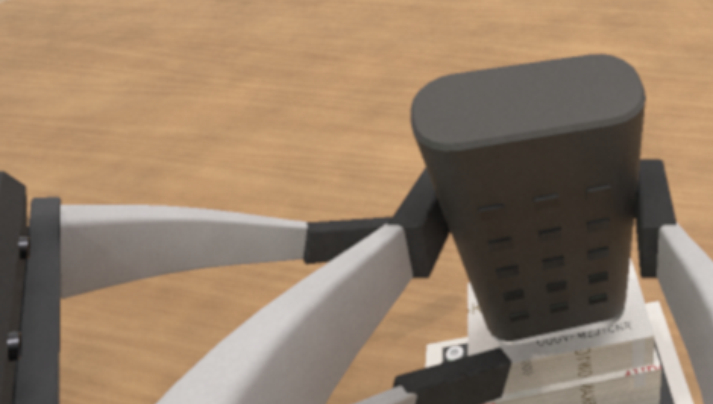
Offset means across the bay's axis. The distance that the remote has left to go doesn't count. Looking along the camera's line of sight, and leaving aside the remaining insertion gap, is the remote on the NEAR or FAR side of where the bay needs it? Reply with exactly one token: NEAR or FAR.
NEAR
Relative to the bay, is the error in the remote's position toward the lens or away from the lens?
Toward the lens
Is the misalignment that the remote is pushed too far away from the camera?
No
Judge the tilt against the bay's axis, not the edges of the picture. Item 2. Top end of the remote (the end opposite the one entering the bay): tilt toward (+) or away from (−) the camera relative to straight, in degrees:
12°
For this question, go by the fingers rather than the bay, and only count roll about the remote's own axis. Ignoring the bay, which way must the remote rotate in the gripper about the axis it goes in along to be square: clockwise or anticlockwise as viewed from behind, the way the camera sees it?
clockwise
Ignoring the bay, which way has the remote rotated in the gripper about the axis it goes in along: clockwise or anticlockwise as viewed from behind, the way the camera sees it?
anticlockwise
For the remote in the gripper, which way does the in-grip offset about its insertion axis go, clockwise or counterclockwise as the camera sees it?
counterclockwise
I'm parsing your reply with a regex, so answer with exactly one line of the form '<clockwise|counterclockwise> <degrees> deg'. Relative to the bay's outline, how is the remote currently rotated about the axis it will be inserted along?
counterclockwise 2 deg
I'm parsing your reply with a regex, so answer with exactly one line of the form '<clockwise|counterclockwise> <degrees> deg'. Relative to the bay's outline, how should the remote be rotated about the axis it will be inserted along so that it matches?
clockwise 2 deg
